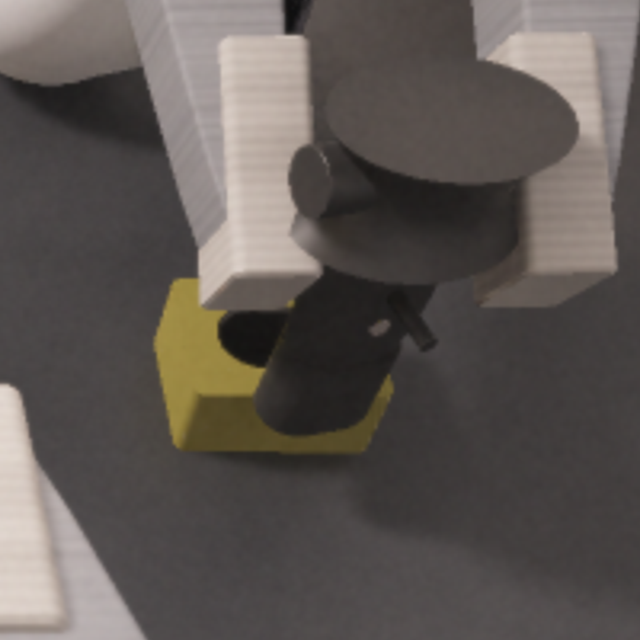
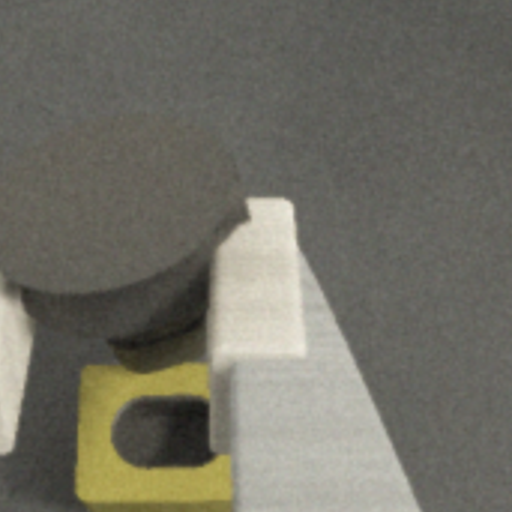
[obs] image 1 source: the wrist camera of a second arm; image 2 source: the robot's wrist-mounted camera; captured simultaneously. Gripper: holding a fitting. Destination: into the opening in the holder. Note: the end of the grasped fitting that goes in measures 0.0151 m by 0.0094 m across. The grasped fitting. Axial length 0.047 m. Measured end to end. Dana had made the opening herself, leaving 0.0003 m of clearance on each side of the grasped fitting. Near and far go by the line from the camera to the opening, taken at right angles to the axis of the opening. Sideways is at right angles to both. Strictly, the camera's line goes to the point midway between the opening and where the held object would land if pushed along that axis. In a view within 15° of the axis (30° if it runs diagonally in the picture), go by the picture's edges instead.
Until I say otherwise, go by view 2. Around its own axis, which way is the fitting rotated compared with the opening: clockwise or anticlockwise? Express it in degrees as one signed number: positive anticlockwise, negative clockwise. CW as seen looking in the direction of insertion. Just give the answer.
15.7
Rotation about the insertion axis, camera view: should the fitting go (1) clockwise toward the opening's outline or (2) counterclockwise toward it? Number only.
1
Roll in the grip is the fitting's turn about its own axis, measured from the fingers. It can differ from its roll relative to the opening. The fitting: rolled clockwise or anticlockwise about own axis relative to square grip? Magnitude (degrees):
15.8° anticlockwise
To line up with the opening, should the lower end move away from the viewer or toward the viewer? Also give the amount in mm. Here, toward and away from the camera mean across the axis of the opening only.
13 mm toward
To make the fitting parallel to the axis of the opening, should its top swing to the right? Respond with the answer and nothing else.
yes
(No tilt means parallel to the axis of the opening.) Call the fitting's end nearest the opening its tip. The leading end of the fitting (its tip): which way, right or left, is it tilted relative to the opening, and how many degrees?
Right, 3.6°
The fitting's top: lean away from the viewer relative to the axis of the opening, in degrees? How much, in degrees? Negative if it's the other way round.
-0.9
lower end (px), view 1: [308, 406]
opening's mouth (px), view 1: [280, 336]
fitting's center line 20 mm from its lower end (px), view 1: [364, 294]
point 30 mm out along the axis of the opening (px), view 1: [347, 167]
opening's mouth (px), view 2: [168, 431]
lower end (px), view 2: [165, 339]
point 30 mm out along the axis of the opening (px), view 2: [147, 362]
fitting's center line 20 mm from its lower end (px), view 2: [143, 289]
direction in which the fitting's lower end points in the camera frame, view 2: [0.09, 0.39, 0.91]
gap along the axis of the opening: 2 mm
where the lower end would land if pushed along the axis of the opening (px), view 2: [166, 343]
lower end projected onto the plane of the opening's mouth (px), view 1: [304, 415]
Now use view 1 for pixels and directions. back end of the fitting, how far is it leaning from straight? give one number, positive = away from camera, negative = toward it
+3.1°
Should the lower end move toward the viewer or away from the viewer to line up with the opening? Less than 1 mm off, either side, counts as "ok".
away
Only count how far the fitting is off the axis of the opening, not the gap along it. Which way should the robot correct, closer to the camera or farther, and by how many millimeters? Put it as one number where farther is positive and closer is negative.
+12 mm
